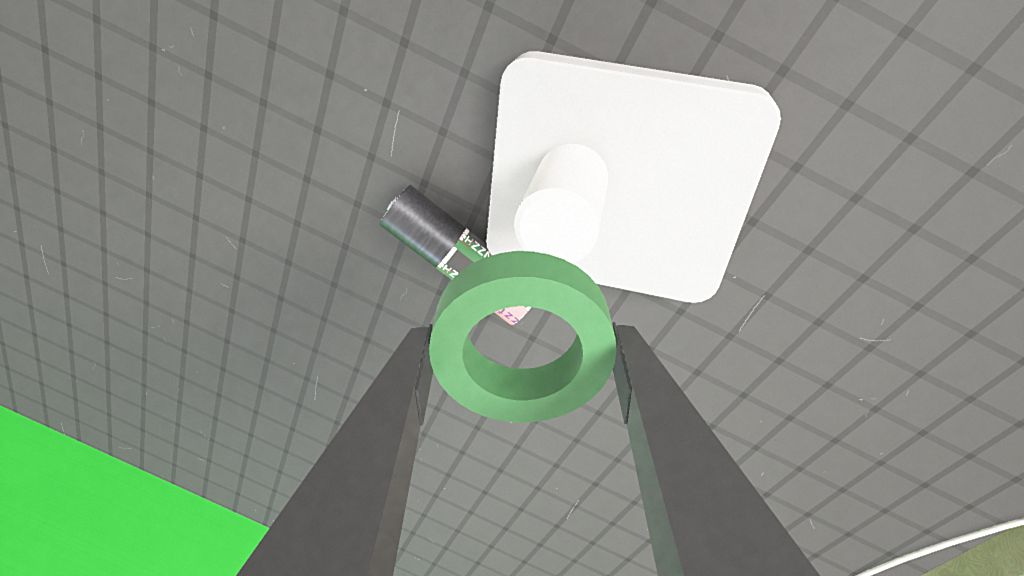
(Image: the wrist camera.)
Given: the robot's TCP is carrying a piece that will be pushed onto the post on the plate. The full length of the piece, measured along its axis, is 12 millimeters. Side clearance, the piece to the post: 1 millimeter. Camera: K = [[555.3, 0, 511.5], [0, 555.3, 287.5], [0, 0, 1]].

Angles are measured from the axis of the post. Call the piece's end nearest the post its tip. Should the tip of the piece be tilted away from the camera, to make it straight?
No

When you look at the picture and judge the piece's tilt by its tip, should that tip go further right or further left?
The tip should go further right.

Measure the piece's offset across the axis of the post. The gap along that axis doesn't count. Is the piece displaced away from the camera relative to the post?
Yes

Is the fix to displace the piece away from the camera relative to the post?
No
